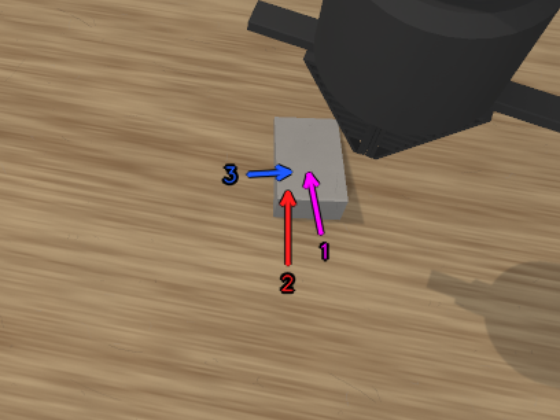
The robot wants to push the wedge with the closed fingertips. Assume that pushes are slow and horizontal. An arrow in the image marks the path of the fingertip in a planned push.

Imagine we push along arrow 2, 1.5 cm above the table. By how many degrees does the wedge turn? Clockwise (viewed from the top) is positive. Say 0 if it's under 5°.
18
